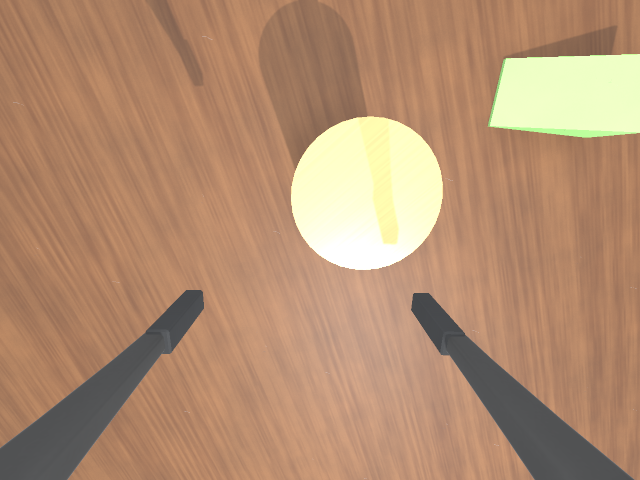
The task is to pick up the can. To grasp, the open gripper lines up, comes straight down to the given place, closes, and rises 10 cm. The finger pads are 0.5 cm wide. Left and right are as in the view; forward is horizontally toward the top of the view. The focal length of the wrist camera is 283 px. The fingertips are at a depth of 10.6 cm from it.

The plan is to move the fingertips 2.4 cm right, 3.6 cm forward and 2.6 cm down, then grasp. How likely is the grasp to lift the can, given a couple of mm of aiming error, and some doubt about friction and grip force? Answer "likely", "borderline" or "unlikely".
borderline

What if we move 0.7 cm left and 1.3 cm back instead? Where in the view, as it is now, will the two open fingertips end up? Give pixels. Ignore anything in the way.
(190, 331) and (392, 333)

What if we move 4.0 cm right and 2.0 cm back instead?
(311, 343) and (505, 344)
